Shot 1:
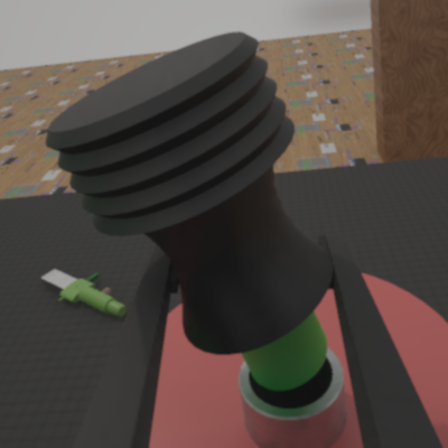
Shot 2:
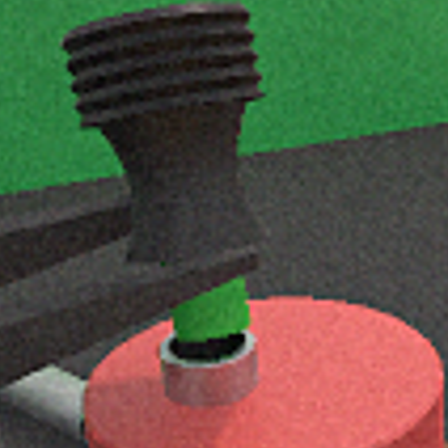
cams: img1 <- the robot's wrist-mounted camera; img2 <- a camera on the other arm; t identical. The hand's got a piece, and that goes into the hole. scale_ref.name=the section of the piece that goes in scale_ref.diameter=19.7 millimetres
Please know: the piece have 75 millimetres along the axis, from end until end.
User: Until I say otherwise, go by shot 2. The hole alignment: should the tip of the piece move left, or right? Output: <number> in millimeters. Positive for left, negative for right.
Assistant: 2.2
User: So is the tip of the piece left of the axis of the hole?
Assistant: No
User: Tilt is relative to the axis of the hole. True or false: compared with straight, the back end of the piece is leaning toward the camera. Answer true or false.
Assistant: false
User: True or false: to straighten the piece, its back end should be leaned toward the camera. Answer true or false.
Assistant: true
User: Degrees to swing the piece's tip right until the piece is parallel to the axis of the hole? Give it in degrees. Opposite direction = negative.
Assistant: -3
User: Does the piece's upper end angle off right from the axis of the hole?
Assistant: No
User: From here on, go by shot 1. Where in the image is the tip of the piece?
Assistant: (290, 356)
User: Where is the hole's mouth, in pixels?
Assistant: (290, 372)
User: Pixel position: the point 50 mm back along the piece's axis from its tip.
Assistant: (201, 182)
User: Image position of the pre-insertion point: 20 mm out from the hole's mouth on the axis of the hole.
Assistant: (282, 302)
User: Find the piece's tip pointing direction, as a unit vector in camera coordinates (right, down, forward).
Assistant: [0.40, 0.87, 0.29]
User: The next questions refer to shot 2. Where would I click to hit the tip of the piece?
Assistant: (213, 331)
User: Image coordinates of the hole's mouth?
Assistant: (206, 342)
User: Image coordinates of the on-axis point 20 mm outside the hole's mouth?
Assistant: (196, 270)
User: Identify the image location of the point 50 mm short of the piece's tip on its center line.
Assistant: (175, 129)
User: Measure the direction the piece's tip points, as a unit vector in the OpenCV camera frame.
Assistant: [0.17, 0.95, 0.25]
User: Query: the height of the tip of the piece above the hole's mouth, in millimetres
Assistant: 2.8 mm
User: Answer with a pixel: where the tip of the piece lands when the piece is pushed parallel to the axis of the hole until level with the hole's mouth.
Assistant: (215, 341)
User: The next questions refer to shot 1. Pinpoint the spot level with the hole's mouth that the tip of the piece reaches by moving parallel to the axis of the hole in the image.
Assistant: (291, 365)
